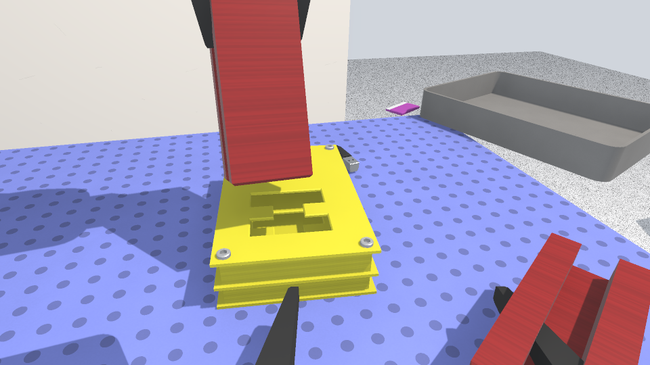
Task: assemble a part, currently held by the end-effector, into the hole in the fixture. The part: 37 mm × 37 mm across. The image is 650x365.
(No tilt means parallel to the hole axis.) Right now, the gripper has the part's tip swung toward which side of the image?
Right
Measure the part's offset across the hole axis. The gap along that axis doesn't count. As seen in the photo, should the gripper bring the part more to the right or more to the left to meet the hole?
It should bring it more to the right.
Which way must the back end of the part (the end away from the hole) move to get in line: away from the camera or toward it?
Toward it
